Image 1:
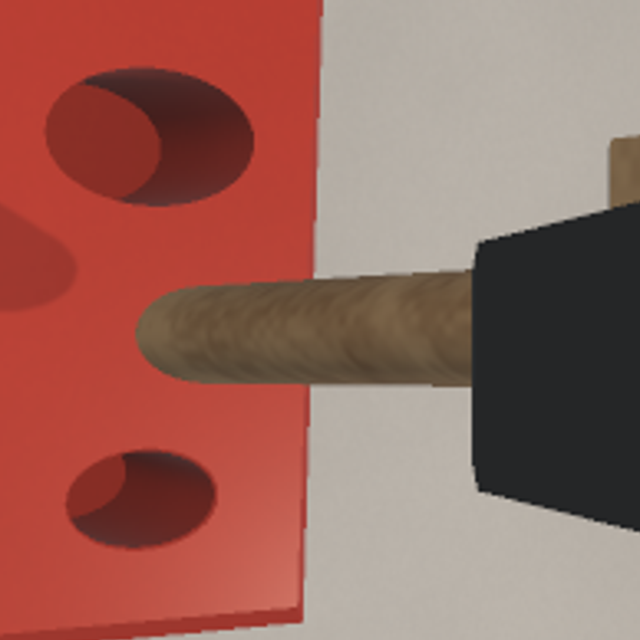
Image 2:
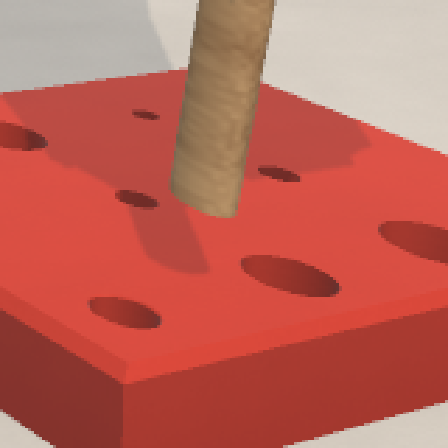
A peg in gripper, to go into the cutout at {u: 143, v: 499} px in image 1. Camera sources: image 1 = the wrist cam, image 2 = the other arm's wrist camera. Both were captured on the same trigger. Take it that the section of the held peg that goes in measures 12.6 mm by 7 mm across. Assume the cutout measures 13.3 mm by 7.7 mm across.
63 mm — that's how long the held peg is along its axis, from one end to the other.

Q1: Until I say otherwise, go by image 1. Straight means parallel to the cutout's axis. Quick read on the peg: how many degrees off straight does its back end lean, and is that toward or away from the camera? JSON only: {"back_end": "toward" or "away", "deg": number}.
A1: {"back_end": "away", "deg": 5}
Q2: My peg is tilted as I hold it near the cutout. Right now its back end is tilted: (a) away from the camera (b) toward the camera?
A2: a
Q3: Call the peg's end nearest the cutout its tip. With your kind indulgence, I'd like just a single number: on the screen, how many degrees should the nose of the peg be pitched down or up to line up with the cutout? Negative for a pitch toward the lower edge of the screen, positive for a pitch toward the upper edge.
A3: +5°
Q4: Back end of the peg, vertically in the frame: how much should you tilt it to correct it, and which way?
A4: 5°, down
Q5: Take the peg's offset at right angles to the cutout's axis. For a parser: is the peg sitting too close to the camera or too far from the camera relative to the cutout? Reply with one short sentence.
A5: It is too close to the camera.
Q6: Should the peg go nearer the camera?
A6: No
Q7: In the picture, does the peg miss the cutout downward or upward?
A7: It misses upward in the picture.
